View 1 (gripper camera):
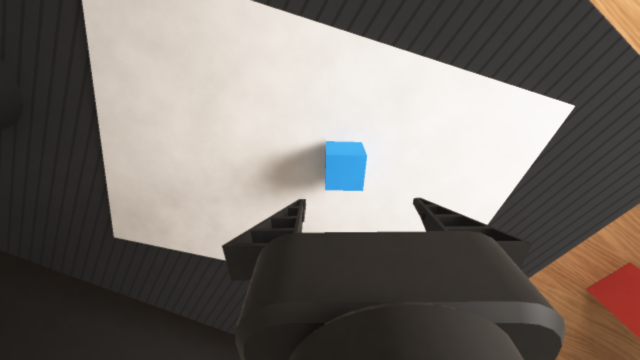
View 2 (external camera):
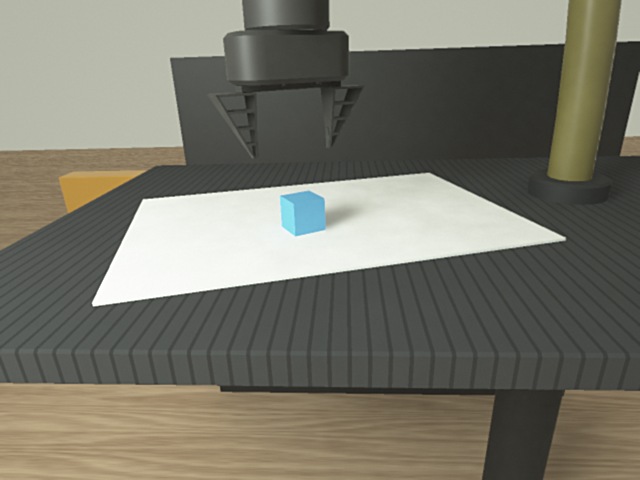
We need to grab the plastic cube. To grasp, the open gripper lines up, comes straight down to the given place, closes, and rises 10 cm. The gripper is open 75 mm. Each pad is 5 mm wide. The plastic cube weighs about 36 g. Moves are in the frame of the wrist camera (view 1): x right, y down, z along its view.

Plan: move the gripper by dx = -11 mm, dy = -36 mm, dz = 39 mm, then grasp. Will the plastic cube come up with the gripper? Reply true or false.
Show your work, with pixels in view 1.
Open fingertips: [296, 156] and [383, 154]
Their height above the table: 29 mm
Way in: clear.
The fingers overlap it by 5 mm from their tips.
Width at the pads: 33 mm
Once gripped, the pads press on it head-on.
Weight: about 36 g
Center of mass: [344, 165], 16 mm horizontally from the middle of where it's gripped
The pads can hold that.
Answer: true
